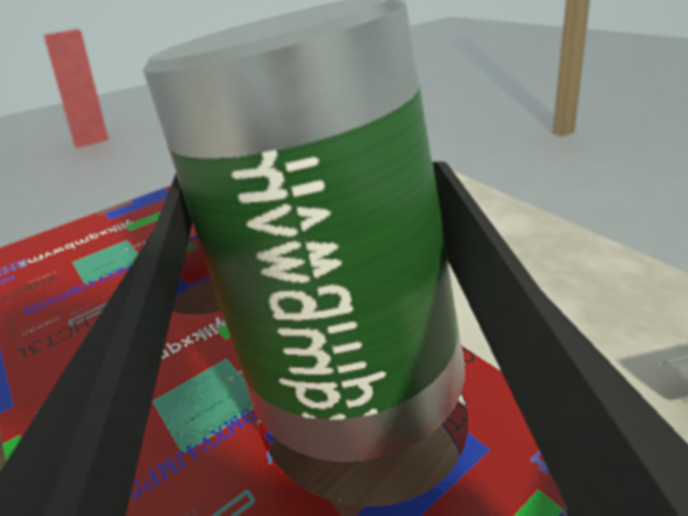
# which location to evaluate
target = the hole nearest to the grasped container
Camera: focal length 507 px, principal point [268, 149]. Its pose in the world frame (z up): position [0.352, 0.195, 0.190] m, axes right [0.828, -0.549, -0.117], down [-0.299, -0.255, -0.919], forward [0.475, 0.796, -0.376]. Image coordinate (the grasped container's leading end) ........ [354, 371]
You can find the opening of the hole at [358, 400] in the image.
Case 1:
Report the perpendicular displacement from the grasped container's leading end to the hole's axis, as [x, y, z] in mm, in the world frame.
[2.4, 2.0, 0.0]
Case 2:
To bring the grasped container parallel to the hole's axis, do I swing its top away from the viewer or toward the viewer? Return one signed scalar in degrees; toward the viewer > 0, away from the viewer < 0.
+3
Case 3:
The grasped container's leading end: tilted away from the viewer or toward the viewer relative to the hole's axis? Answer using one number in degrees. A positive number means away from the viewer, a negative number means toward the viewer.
-3
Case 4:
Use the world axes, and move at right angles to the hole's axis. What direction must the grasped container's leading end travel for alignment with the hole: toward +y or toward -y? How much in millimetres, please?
+y, 2.0 mm
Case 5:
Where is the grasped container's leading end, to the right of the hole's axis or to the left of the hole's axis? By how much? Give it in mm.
left, 0.6 mm
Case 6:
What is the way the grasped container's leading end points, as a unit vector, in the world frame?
[0.07, -0.13, -0.99]
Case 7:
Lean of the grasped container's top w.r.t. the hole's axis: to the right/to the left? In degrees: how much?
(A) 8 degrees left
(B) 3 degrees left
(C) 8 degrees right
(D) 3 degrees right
A
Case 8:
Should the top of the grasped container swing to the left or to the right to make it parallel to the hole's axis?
right
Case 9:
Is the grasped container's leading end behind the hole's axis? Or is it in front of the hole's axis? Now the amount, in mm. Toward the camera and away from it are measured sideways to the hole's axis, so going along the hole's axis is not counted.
in front, 3.0 mm
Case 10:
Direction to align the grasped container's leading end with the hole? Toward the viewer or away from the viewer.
away
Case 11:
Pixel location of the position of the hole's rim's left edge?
[257, 400]
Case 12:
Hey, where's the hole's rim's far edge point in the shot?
[352, 327]
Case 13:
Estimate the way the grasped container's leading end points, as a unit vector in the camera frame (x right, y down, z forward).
[0.24, 0.92, 0.30]
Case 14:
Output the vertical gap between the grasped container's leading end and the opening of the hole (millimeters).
14.8 mm
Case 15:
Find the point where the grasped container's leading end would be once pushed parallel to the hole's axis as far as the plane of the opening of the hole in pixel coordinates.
[356, 408]
